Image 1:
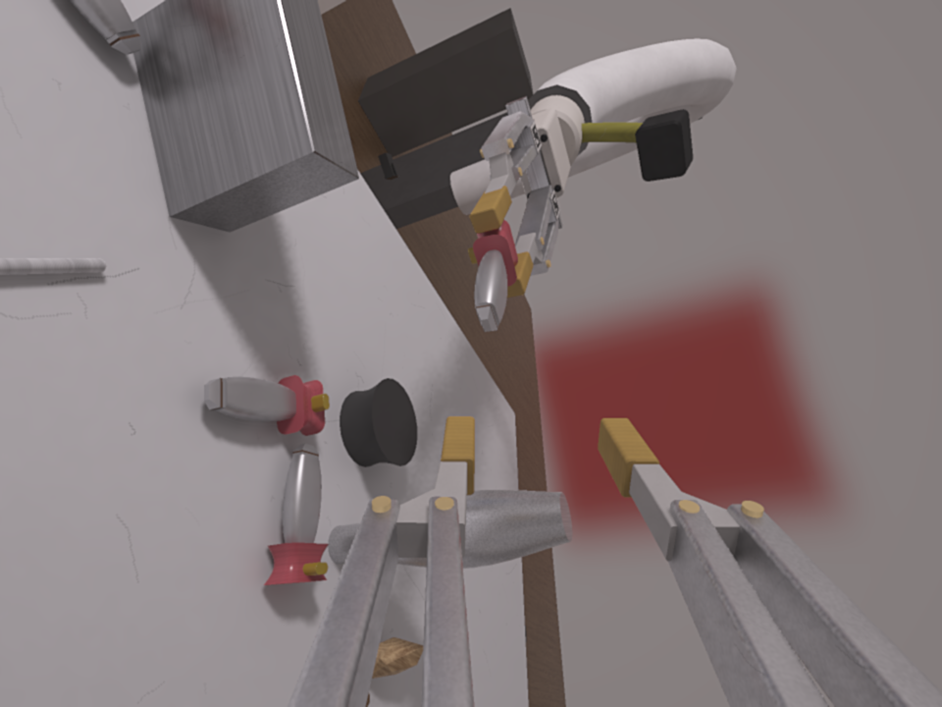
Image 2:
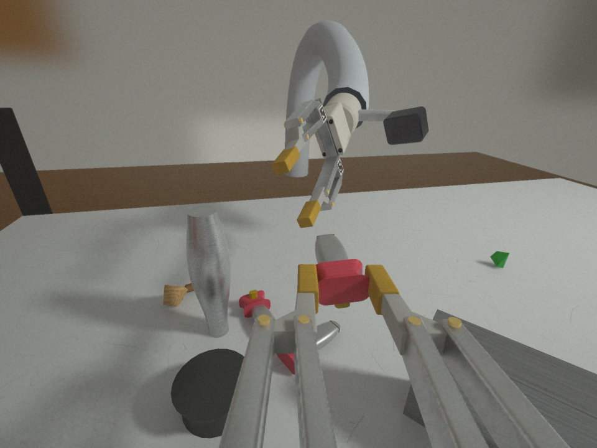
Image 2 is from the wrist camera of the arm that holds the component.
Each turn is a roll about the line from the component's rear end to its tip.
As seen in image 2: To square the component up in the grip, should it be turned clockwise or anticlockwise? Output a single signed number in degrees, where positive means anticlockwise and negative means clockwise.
-5.7

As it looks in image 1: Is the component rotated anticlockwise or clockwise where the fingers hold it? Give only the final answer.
clockwise

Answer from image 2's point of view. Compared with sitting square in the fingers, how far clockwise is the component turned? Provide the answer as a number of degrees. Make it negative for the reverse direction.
-5.7
